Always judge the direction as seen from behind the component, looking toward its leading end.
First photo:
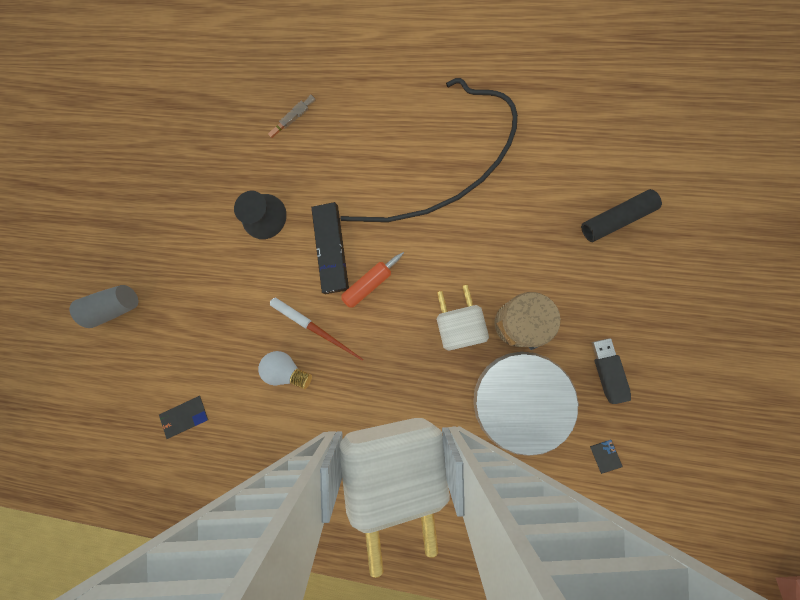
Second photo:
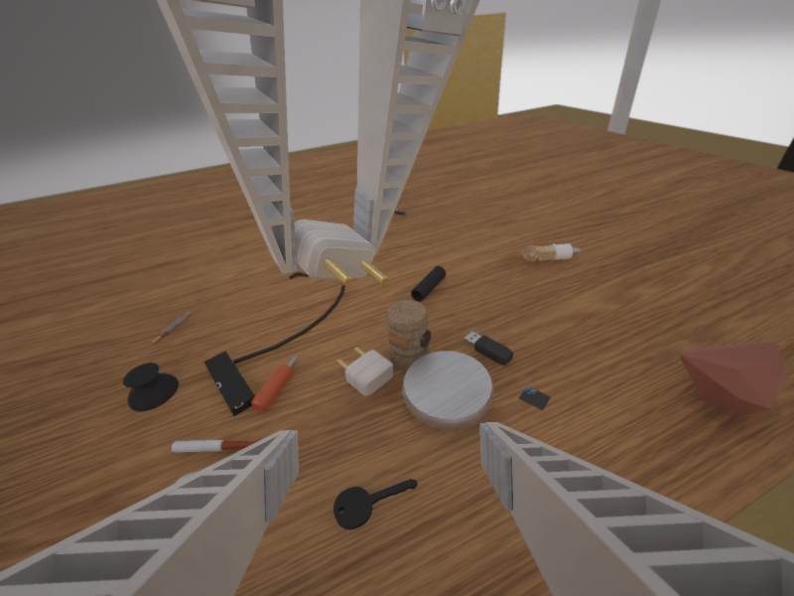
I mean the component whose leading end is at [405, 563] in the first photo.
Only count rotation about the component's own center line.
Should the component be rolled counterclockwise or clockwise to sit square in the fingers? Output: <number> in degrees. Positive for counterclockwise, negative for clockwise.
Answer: -17
